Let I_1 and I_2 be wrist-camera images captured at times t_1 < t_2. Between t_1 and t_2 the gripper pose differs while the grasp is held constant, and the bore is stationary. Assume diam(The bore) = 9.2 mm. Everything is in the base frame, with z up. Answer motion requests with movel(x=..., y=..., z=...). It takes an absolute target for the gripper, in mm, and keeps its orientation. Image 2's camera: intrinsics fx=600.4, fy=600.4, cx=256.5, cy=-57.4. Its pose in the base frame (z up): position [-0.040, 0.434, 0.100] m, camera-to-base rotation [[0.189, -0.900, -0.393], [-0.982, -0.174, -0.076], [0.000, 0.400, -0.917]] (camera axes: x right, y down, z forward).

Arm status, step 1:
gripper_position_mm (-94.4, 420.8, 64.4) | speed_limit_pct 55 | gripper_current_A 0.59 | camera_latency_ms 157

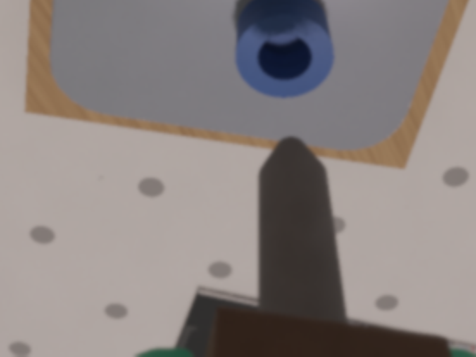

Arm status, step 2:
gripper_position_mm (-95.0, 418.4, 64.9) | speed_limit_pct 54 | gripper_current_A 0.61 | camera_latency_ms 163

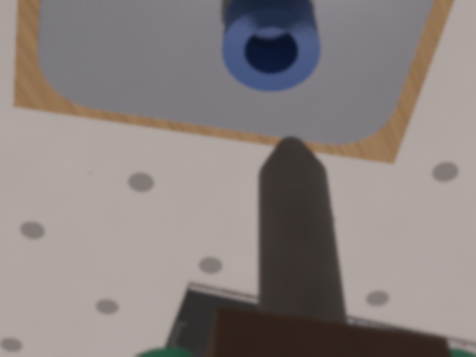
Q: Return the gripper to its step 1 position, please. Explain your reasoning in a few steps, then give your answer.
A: Now at (-95.0, 418.4, 64.9)
Move by (0.6, 2.4, -0.5)
x: -95.0 + 0.6 = -94.4
y: 418.4 + 2.4 = 420.8
z: 64.9 - 0.5 = 64.4
Answer: movel(x=-94.4, y=420.8, z=64.4)
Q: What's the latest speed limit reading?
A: 54%
